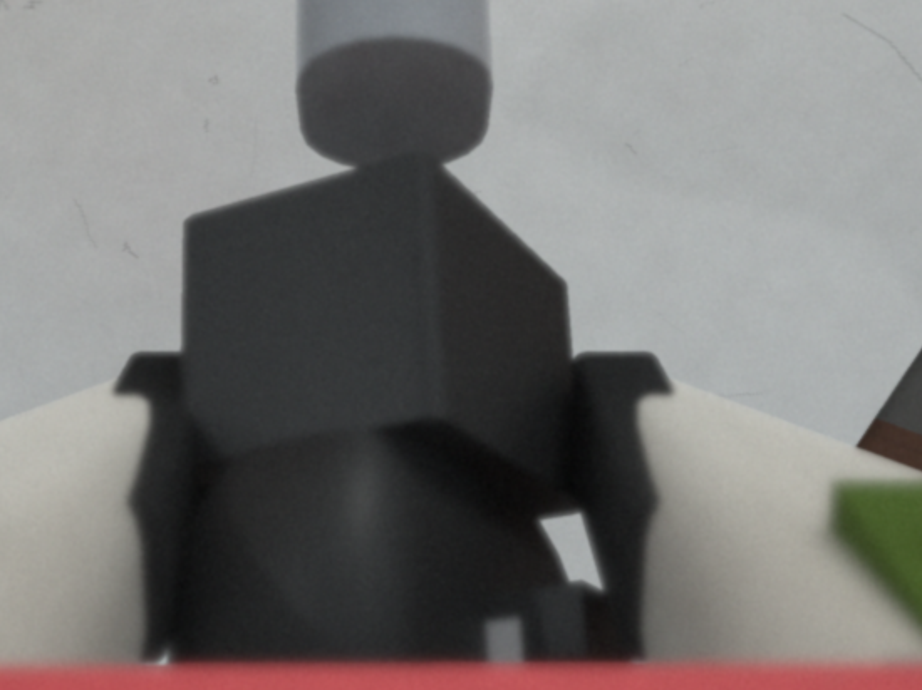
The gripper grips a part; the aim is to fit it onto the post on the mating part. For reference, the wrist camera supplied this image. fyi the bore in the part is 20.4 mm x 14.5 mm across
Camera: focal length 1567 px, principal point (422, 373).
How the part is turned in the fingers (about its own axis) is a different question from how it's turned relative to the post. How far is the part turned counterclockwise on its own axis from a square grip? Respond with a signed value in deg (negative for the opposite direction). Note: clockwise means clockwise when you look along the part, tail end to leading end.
+28
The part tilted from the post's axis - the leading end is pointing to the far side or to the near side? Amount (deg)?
Far side, 2°
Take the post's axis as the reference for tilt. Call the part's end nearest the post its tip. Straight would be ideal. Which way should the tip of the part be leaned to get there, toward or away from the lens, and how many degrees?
Toward the lens, 2°
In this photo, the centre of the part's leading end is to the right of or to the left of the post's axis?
Left
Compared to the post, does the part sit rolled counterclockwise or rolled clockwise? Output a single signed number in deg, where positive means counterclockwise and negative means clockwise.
+28
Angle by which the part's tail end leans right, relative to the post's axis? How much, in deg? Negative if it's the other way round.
+1
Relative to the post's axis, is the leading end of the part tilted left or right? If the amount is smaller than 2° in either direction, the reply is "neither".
neither
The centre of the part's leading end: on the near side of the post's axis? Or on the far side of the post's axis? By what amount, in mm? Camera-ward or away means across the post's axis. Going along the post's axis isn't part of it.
Far side, 6.0 mm
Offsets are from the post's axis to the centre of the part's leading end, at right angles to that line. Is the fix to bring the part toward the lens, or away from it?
Toward the lens, 6.0 mm.
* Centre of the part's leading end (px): (385, 253)
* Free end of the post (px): (394, 109)
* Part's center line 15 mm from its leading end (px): (392, 449)
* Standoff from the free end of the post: 8.5 mm
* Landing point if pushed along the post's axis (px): (383, 148)
